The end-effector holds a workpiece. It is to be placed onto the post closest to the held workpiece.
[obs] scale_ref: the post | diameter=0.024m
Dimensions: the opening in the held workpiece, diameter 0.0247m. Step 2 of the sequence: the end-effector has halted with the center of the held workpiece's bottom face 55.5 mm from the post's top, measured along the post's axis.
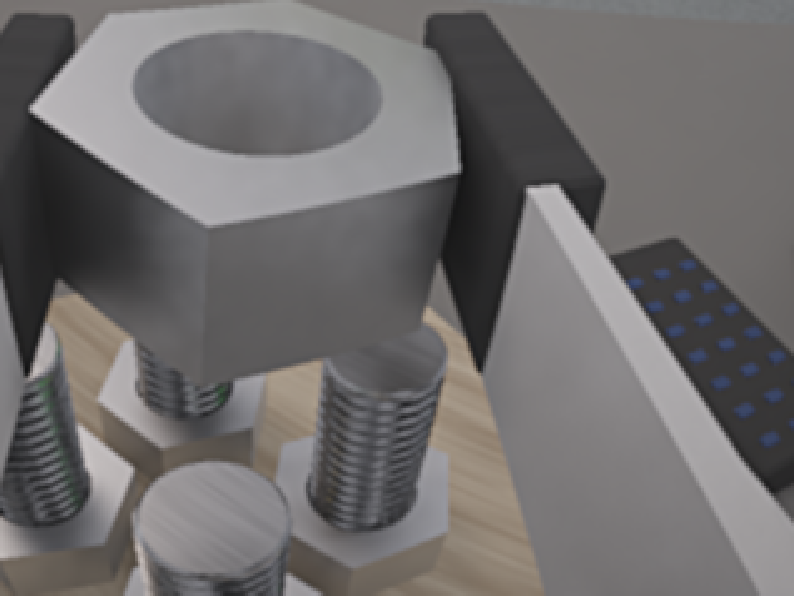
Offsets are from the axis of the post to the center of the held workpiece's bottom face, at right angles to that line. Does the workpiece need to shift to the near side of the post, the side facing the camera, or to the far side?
near

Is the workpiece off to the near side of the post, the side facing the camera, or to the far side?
far

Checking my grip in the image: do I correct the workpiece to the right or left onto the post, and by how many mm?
Left, 4.6 mm

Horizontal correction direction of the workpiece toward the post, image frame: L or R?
L

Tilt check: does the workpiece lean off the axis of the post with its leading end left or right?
left

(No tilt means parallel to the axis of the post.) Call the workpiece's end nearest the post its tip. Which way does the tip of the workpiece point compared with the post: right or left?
Left

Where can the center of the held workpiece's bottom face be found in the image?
[246, 239]

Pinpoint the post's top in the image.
[212, 515]

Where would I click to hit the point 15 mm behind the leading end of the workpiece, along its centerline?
[254, 130]

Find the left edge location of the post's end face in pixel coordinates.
[139, 514]

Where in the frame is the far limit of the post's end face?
[212, 462]

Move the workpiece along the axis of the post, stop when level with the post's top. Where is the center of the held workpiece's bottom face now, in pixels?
[243, 501]

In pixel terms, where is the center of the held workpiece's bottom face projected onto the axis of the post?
[204, 256]

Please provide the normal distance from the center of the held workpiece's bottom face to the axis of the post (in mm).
5.4
